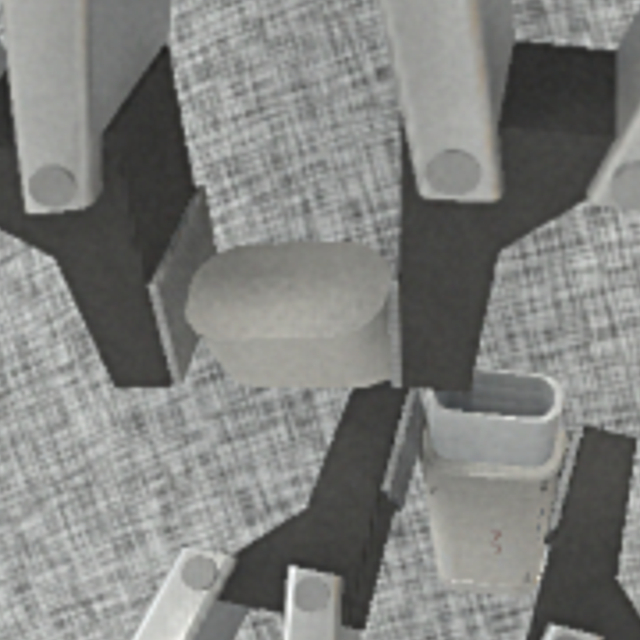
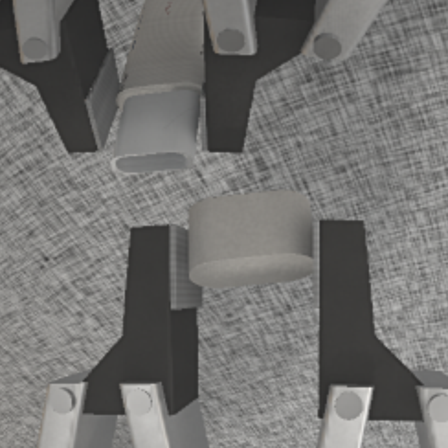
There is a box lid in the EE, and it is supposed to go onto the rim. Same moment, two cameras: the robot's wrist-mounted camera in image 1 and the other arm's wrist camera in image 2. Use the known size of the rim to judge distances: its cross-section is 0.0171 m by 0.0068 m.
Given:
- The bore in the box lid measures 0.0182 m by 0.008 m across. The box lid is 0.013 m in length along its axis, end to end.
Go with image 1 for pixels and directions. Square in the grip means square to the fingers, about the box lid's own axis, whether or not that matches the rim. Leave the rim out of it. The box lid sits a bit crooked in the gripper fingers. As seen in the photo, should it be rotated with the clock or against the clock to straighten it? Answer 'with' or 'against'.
against

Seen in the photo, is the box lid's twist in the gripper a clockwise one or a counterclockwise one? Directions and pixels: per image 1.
It's a clockwise twist.

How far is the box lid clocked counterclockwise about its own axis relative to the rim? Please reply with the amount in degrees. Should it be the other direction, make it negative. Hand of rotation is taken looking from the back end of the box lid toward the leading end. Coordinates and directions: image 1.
-0.7

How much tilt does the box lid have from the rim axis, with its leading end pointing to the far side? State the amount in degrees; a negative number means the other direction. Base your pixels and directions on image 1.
-1.9

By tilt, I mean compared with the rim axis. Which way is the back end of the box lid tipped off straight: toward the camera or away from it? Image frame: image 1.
The back end is tipped away from the camera.

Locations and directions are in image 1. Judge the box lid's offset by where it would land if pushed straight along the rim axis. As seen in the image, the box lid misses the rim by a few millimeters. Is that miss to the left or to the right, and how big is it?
To the left, 20.2 mm

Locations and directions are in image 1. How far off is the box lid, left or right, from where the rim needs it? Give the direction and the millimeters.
20.2 mm left

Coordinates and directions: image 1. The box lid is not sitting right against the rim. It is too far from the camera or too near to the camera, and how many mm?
Too far from the camera, by 4.5 mm.
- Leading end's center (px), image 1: (315, 342)
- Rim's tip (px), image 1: (494, 393)
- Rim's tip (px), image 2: (151, 162)
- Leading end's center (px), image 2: (248, 209)
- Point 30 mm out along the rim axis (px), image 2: (131, 299)
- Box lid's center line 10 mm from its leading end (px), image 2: (251, 257)
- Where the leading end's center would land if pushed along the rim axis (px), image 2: (252, 154)
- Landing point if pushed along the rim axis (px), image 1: (329, 387)
